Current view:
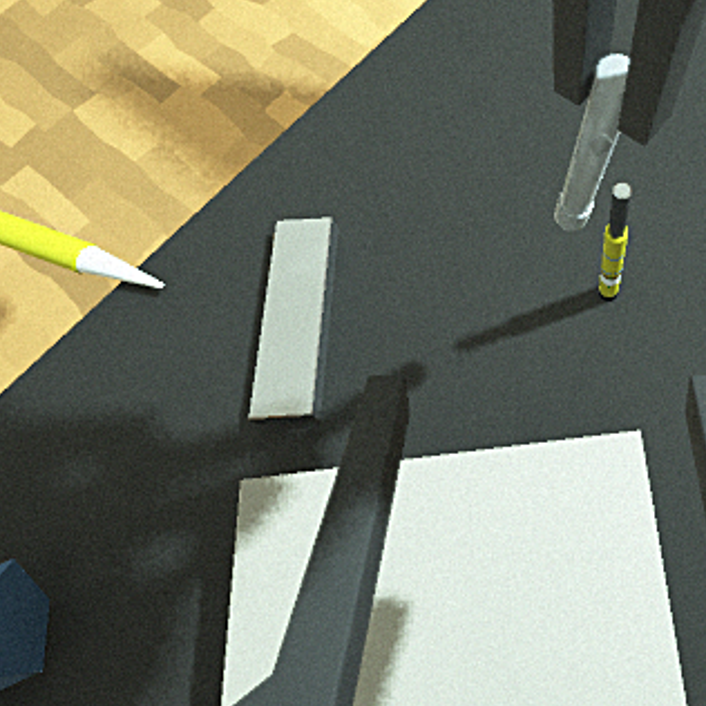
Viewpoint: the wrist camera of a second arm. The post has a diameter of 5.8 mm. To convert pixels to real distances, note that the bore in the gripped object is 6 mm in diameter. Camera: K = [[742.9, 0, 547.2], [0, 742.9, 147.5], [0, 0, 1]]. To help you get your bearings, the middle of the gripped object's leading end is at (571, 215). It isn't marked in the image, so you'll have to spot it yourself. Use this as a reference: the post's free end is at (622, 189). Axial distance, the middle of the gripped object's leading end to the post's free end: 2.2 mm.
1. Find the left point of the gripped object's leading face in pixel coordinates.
(554, 213)

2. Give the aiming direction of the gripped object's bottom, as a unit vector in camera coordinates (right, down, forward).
[-0.08, 0.42, 0.90]

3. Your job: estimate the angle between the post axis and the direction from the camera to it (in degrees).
27°

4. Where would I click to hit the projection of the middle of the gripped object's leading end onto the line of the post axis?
(622, 186)

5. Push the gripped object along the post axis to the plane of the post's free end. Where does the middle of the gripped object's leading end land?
(570, 218)

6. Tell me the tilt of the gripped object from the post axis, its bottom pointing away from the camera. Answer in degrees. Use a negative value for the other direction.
+5

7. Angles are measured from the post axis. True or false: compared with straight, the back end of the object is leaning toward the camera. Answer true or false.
true

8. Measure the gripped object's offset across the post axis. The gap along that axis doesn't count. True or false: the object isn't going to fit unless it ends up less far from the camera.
False

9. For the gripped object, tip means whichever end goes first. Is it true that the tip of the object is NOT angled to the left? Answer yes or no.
no

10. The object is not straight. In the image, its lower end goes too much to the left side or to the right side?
left
